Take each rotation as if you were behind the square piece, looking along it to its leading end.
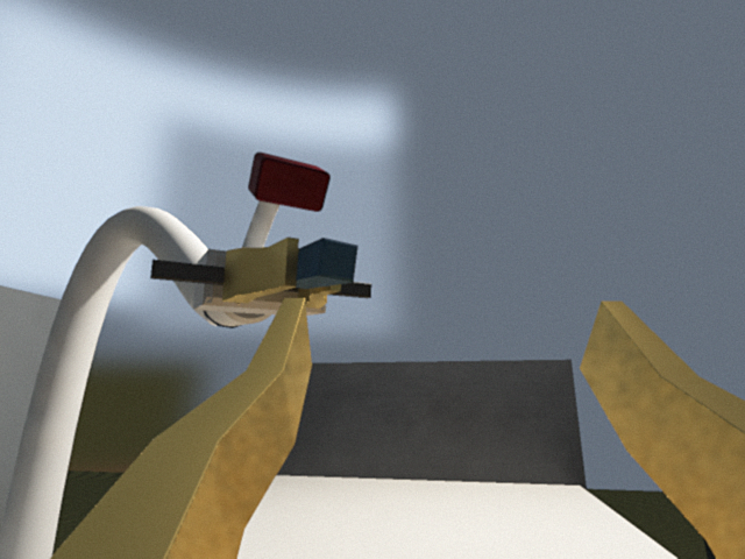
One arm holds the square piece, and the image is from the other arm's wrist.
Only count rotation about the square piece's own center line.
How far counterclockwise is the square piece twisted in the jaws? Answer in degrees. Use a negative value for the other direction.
4

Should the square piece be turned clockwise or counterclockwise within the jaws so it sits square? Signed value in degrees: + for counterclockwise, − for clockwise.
-4
